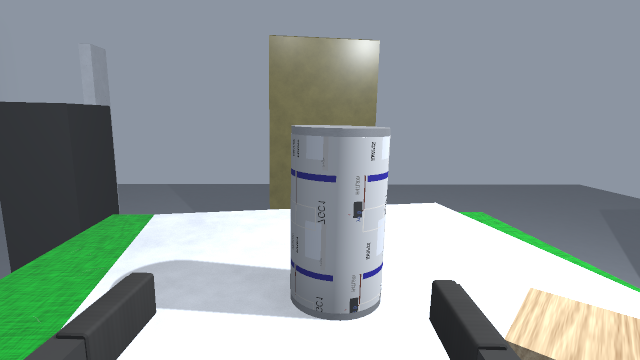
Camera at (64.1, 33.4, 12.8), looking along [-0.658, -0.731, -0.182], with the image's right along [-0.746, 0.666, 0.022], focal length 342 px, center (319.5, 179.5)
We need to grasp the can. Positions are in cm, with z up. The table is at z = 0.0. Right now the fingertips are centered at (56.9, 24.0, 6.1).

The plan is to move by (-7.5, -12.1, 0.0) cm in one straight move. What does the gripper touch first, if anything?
The can

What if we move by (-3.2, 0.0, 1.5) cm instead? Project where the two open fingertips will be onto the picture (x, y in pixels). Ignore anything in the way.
(232, 237) and (473, 243)

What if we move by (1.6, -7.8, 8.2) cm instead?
(55, 79) and (276, 84)
